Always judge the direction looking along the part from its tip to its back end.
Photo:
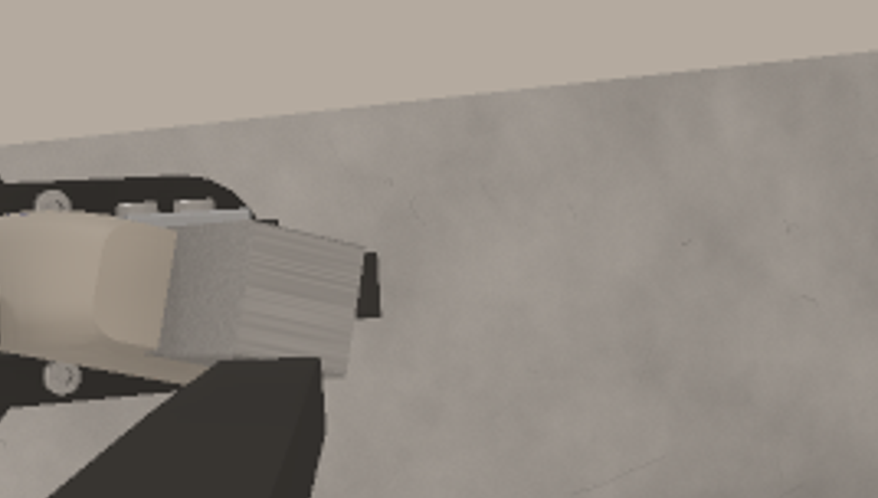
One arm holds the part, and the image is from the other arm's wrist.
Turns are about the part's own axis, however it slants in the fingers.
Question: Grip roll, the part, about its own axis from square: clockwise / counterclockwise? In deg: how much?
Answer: clockwise, 14.5 deg
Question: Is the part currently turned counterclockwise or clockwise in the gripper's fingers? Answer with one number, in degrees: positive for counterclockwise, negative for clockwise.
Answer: -14.5
